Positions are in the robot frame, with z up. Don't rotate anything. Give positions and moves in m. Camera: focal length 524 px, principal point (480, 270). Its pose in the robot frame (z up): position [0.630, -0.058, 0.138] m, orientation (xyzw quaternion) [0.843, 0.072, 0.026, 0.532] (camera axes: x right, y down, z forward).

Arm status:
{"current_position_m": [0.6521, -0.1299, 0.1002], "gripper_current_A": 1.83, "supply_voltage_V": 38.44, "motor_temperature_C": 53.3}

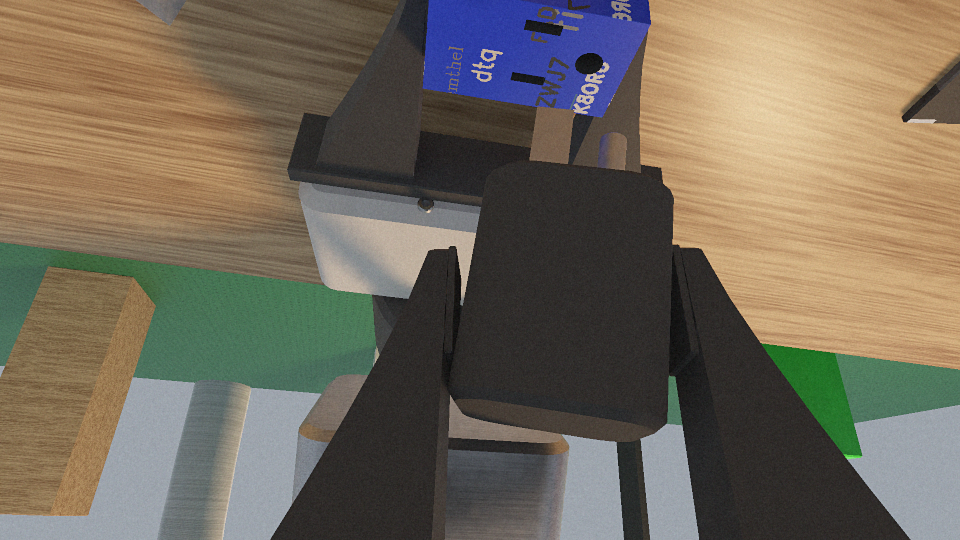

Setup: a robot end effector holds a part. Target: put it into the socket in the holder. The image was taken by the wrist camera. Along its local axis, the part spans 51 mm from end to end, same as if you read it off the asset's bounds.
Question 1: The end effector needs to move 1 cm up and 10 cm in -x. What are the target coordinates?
[0.5521, -0.1299, 0.1102]
